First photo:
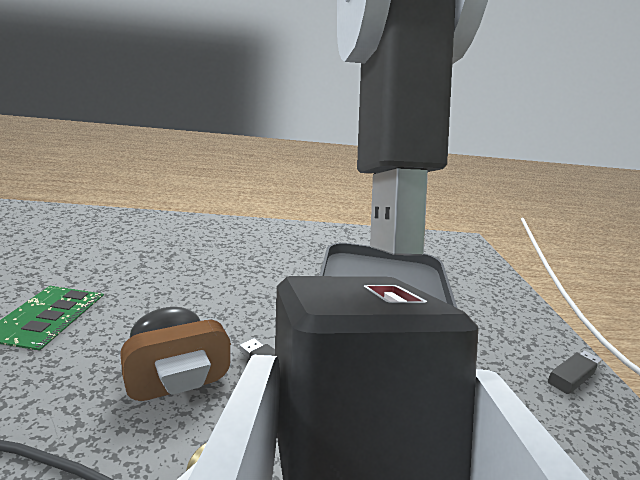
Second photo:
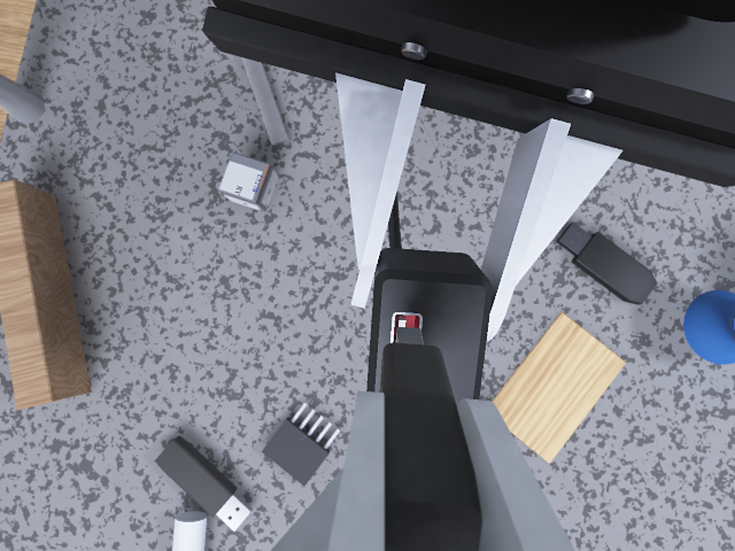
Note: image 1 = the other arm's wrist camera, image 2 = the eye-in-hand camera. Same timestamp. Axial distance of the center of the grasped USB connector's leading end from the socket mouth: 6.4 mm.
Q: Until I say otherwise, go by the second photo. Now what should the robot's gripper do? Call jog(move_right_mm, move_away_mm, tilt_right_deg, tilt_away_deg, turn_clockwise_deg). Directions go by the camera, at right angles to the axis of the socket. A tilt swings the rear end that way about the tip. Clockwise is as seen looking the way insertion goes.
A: jog(0.0, 0.0, 0, 0, 0)
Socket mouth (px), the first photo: (392, 293)
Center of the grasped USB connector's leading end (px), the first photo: (394, 251)
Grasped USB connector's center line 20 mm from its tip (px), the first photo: (400, 116)
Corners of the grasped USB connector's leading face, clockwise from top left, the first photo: (369, 247), (395, 247), (424, 255), (393, 255)
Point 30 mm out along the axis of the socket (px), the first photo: (401, 91)
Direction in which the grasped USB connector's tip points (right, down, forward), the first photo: [-0.03, 1.00, 0.06]
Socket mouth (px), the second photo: (405, 344)
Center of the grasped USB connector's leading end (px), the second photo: (406, 357)
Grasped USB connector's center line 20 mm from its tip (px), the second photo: (411, 408)
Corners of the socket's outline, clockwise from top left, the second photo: (395, 314), (420, 315), (414, 374), (390, 372)
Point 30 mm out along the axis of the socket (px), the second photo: (412, 420)
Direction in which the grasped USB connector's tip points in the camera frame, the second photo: [0.03, -0.23, 0.97]
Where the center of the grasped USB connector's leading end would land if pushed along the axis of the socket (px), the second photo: (405, 344)
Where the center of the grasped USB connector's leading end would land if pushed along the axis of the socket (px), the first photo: (392, 293)
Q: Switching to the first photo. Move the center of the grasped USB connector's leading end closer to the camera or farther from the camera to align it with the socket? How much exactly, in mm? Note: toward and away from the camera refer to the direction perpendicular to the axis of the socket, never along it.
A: 0 mm
